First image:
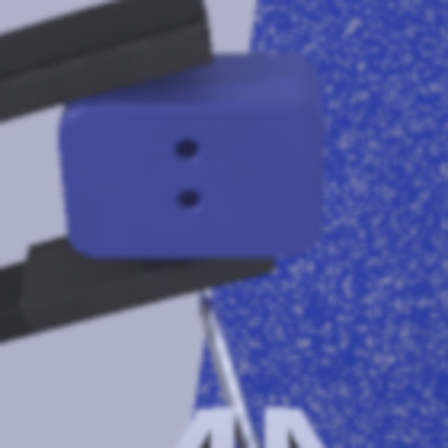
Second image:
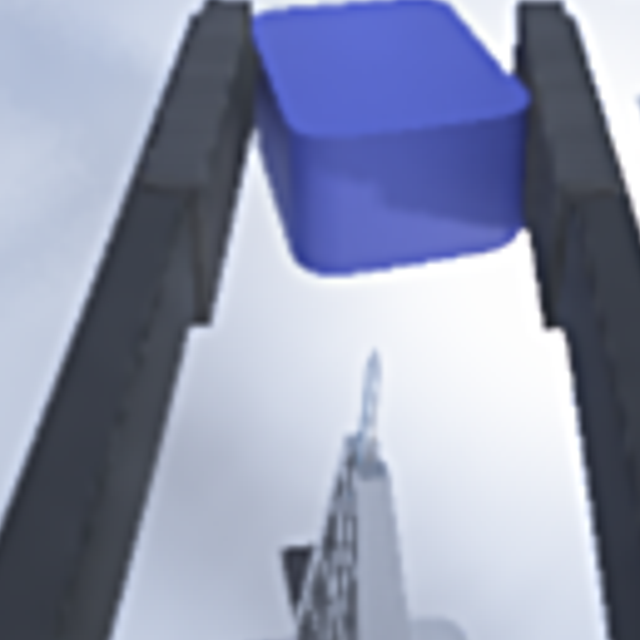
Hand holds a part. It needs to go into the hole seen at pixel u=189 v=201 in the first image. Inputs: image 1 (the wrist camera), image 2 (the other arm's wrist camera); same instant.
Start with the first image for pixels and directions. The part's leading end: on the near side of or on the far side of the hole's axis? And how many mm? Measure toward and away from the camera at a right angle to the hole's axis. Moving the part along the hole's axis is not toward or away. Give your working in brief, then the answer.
The first image: leading end at (201, 291), hole at (189, 201)
The second image: leading end at (375, 348), hole at (358, 194)
Let g be the gap along the axis, d the offset away from the first image's camera, and s the offset to the right in the first image
s ≈ 2.2 mm
In the first image it looks 10.1 mm out along the axis: 0.53 g + 0.85 d - 0.01 s = 10.1
In the second image it looks 19.1 mm out along the axis: 0.86 g + 0.14 d - 0.48 s = 19.1
Solving: g = 23.9 mm, d = -3.0 mm
So: 3.0 mm to the near side
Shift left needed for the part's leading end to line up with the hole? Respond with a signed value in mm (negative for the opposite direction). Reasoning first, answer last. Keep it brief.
Leading end at (201, 291), hole at (189, 201)
Gap along the axis ≈ 23.7 mm
Pushed straight in, it lands at (207, 184)
Its miss has a component of 17.2 px right
Scale that way ≈ 7.77 px/mm
Offset = 17.2 / 7.77 = 2.2 mm
So: 2.2
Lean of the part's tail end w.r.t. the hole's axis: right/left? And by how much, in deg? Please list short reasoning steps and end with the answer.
Leading end at (201, 291)
20 mm back along its center line: (237, 406)
If it were straight, that would be at (196, 408)
The difference has a component of 40.9 px right
At about 9.91 px/mm, that's 40.9 / 9.91 = 4.1 mm
Its tail end leans asin(4.1 / 20) = 12° that way, so its leading end points left
So: 12 degrees right
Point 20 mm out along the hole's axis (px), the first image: (182, 291)
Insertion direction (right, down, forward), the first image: [0.00, -0.70, 0.72]
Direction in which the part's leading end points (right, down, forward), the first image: [-0.21, -0.69, 0.70]
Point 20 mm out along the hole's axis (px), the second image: (358, 339)
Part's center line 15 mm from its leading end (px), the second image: (368, 422)
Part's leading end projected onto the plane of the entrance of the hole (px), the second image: (377, 180)
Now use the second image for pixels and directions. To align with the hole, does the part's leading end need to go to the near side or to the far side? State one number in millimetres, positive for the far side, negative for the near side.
-2.9
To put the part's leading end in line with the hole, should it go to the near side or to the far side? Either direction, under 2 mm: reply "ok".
Near side
